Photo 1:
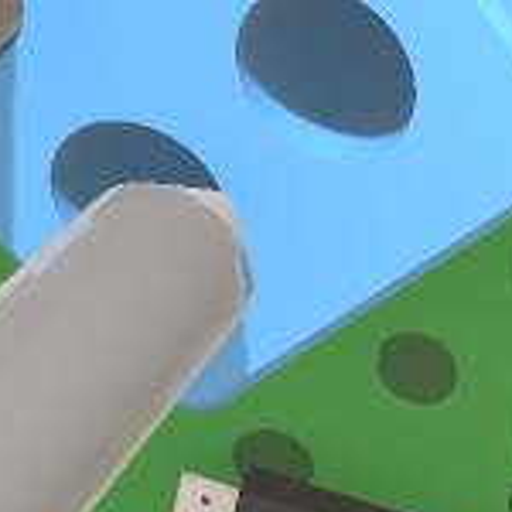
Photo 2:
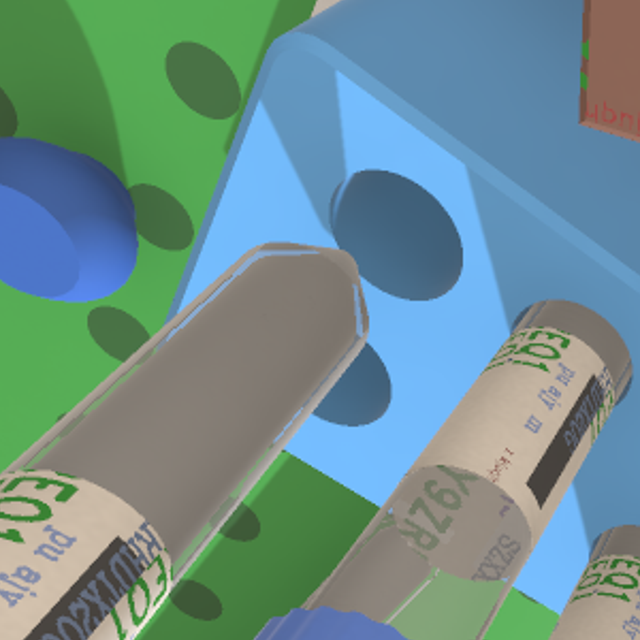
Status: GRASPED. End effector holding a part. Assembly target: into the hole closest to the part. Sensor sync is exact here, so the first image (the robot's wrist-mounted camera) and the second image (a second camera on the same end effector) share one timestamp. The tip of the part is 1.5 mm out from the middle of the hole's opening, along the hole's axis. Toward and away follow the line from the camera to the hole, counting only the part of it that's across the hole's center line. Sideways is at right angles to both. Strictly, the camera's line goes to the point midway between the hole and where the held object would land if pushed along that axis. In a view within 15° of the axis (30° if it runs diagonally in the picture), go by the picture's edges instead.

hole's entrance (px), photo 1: x=141, y=204
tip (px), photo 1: x=218, y=209
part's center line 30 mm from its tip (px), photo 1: x=68, y=371
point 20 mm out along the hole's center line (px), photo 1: x=68, y=304
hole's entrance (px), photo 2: x=396, y=237
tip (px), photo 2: x=341, y=263
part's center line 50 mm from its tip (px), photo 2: x=108, y=513
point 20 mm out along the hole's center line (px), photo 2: x=309, y=322
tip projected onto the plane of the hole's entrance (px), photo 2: x=347, y=258
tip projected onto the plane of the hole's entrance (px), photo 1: x=223, y=202
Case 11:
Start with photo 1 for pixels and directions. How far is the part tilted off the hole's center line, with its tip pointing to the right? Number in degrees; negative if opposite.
+6
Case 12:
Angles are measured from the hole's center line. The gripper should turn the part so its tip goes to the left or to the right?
So the tip goes to the left.
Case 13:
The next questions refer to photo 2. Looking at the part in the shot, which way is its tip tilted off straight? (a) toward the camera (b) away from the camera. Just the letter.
b
